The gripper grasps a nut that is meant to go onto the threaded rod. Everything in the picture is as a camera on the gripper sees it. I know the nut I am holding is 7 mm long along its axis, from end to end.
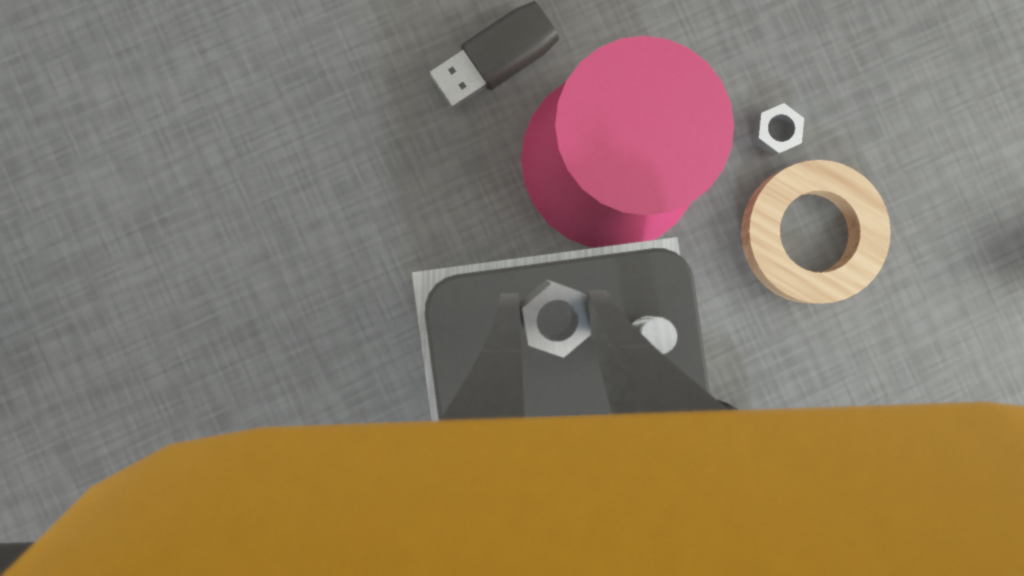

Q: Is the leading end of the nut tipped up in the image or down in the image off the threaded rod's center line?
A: up
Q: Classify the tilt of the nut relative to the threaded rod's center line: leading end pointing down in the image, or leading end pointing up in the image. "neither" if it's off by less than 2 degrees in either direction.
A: up
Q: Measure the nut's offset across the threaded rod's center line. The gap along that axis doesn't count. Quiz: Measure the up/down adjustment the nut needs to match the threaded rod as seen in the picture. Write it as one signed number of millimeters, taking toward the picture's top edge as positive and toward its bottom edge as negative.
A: -4 mm
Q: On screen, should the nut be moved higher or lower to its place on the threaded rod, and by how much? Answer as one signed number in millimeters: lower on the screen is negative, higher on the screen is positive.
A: -4 mm
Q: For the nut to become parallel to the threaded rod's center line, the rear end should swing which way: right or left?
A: left
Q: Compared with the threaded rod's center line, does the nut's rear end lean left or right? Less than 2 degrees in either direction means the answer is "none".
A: right
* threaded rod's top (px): [658, 336]
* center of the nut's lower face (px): [551, 315]
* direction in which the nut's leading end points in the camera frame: [-0.12, -0.13, 0.98]
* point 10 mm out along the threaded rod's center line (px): [670, 337]
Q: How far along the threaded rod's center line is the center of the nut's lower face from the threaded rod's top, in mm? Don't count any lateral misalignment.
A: Hard to tell from nearly end-on: about 0 to 17 mm. A side view would settle it.
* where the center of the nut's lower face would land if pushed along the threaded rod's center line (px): [550, 314]
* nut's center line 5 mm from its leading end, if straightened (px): [554, 315]
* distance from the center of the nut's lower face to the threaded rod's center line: 23 mm
